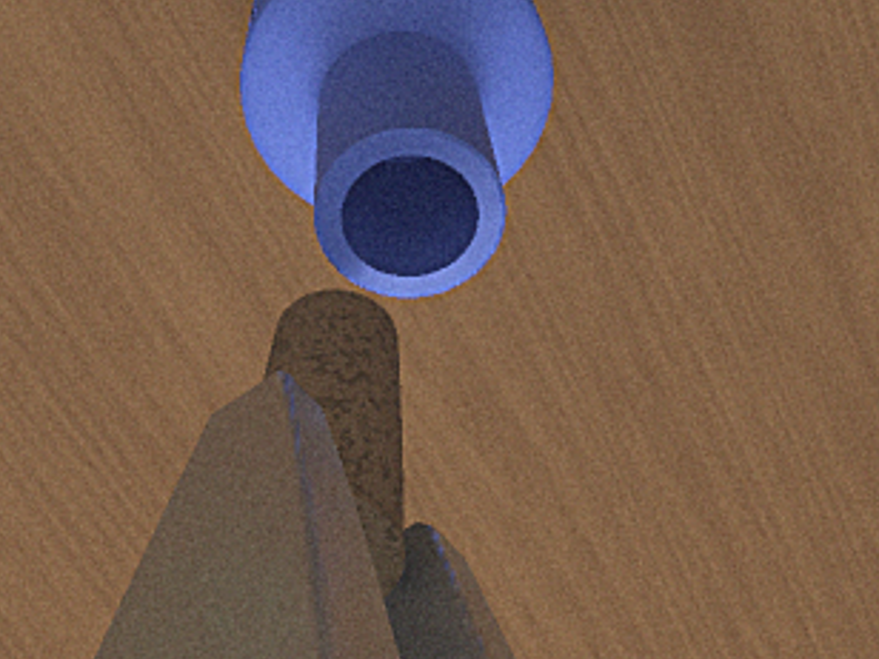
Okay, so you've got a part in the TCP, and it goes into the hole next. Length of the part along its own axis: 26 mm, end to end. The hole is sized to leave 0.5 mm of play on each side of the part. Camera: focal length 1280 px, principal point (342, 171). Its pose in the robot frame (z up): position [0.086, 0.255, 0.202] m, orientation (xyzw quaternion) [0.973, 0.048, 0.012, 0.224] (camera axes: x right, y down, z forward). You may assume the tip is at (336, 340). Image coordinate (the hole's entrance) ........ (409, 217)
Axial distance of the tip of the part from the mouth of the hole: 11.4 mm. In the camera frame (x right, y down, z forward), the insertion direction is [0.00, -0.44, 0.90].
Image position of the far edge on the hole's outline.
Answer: (411, 276)
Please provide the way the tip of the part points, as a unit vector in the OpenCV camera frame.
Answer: [0.06, -0.49, 0.87]
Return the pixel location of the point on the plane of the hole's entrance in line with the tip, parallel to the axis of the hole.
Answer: (336, 275)
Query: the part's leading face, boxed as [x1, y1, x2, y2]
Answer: [275, 289, 398, 388]
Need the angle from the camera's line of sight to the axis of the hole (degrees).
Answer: 28
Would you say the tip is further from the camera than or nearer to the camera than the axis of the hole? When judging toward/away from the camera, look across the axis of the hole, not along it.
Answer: further
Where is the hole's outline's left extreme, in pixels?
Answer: (341, 220)
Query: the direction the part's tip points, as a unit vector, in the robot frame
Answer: [0.05, 0.06, -1.00]
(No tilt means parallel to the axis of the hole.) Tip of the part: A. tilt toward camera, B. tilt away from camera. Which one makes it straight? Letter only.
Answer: B
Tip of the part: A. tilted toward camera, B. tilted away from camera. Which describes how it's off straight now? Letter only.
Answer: A
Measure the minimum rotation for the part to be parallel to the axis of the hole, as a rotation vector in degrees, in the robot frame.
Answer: [-4, 3, 0]
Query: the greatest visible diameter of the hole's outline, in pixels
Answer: 138
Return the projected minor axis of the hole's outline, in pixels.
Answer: 121
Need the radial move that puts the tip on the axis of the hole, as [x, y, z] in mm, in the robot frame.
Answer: [6.3, 7.0, 0.0]
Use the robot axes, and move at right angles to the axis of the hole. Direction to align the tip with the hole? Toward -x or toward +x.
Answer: +x
